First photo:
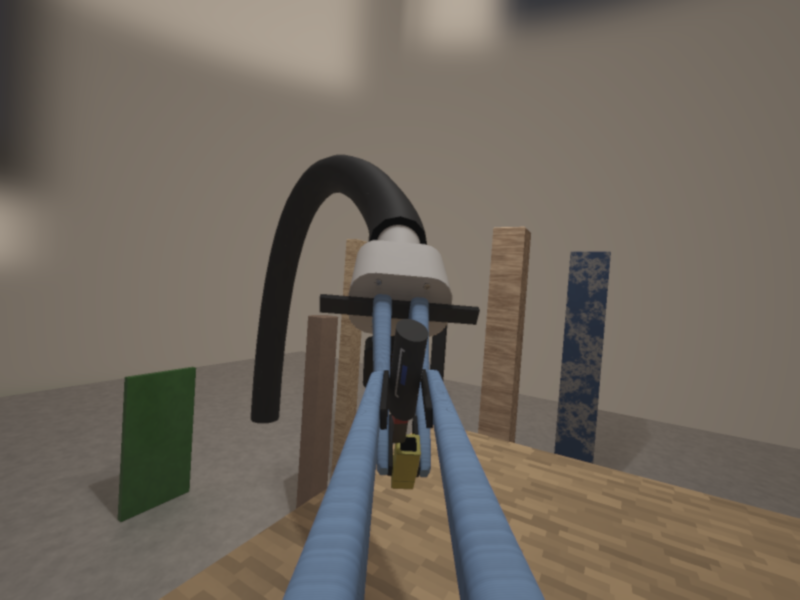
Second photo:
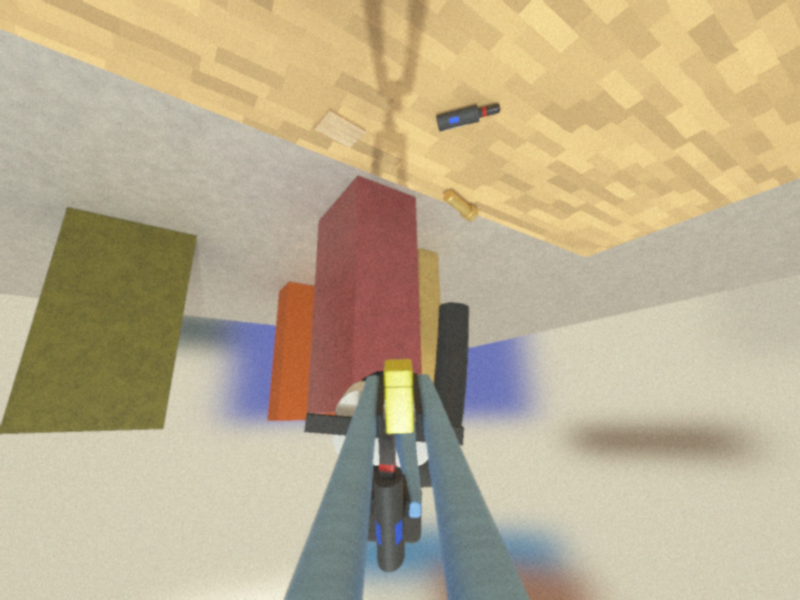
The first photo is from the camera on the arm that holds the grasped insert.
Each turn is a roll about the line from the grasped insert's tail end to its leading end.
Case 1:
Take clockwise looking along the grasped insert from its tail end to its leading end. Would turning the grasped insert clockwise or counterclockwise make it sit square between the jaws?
Clockwise
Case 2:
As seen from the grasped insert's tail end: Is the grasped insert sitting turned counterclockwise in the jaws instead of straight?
Yes
